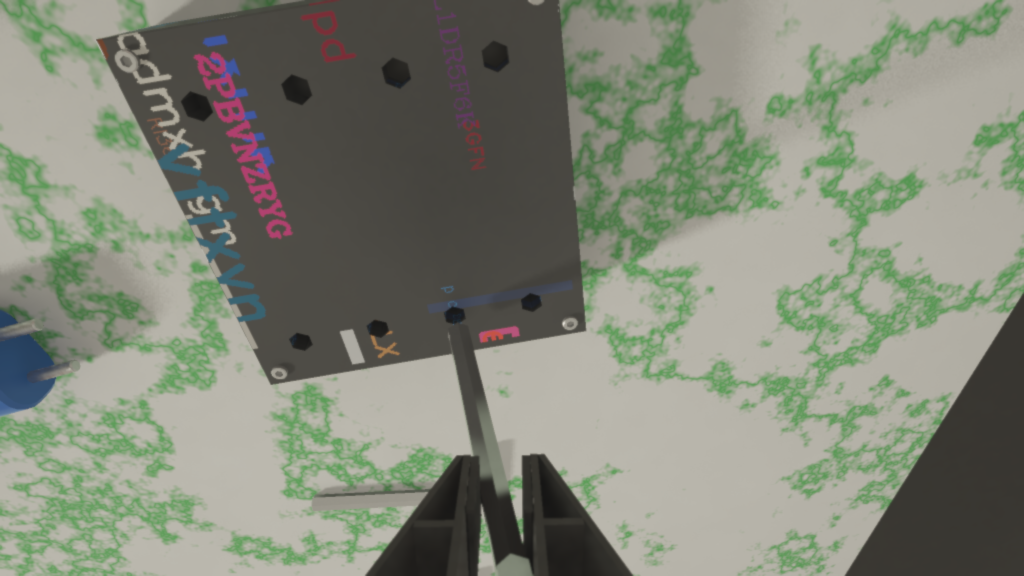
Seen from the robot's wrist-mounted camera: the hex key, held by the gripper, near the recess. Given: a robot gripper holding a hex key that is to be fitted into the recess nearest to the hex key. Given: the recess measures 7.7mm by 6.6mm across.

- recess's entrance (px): (454, 315)
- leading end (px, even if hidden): (458, 330)
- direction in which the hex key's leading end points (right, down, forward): [-0.22, -0.54, 0.81]
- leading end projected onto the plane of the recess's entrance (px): (457, 319)
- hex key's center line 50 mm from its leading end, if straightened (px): (460, 453)
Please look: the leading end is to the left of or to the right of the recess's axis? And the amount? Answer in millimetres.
right, 1.0 mm
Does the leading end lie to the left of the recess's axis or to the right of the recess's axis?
right
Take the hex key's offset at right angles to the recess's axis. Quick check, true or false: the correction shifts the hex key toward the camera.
True
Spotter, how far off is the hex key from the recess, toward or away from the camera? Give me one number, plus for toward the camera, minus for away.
-1.6 mm
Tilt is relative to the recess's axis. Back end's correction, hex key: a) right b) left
b
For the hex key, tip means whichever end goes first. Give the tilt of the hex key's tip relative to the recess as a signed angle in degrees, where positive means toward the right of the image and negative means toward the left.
-7.3°
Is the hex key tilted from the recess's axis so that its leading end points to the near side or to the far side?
near side
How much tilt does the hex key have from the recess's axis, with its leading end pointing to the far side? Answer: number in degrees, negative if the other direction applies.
-1.9
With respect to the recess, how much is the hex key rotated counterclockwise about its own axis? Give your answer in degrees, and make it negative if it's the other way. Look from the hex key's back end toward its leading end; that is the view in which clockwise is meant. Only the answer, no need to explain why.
-7.5
